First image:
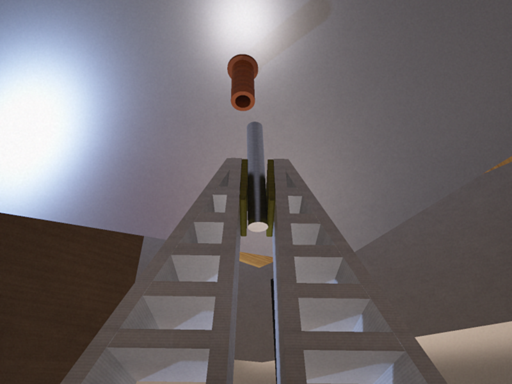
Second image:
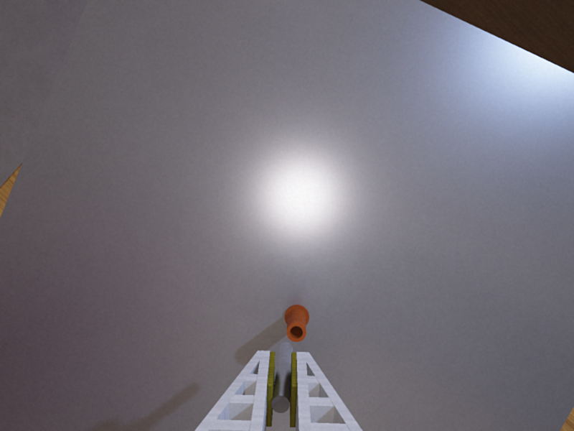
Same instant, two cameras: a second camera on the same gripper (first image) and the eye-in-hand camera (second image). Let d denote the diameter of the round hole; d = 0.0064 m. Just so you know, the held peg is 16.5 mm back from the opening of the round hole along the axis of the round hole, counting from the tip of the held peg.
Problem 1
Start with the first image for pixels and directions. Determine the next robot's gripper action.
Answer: Shift the held peg 4.4 mm left and 1.0 mm farther from the camera. Then push it straight in.
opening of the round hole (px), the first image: (242,101)
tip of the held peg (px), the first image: (254,127)
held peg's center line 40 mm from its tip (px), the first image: (257,220)
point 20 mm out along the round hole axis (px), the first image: (243,136)
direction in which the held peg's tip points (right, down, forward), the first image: [-0.03, -0.82, 0.57]
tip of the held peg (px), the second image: (286,348)
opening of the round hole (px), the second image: (296,332)
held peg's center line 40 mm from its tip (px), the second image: (280,400)
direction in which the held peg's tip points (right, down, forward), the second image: [0.04, -0.07, 1.00]
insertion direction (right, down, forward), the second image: [0.04, -0.07, 1.00]
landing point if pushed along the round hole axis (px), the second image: (287,334)
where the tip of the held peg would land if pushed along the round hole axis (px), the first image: (253,99)
